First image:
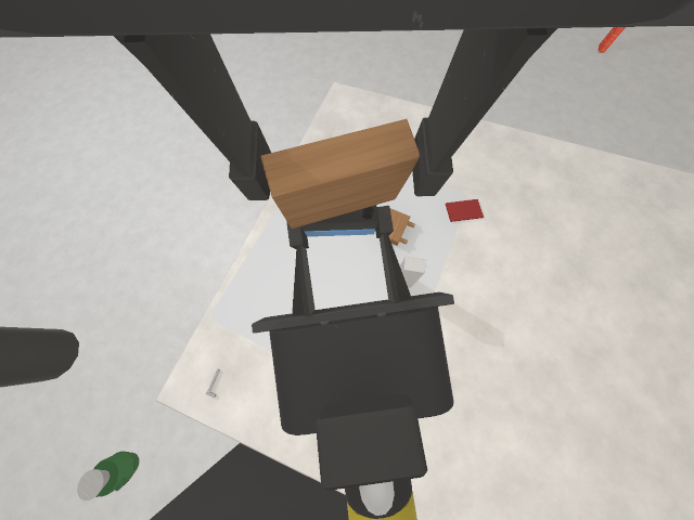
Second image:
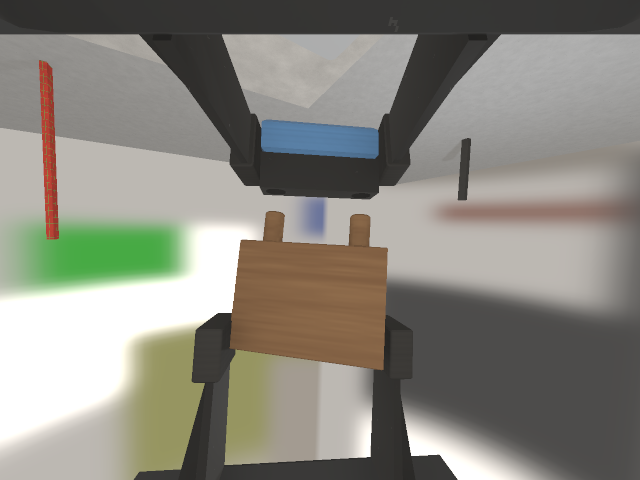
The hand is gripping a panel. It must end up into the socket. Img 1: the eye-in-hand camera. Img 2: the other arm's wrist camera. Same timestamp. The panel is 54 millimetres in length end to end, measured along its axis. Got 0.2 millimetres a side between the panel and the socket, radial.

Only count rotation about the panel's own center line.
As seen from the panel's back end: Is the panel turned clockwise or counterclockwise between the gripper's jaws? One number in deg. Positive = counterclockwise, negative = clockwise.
15.6
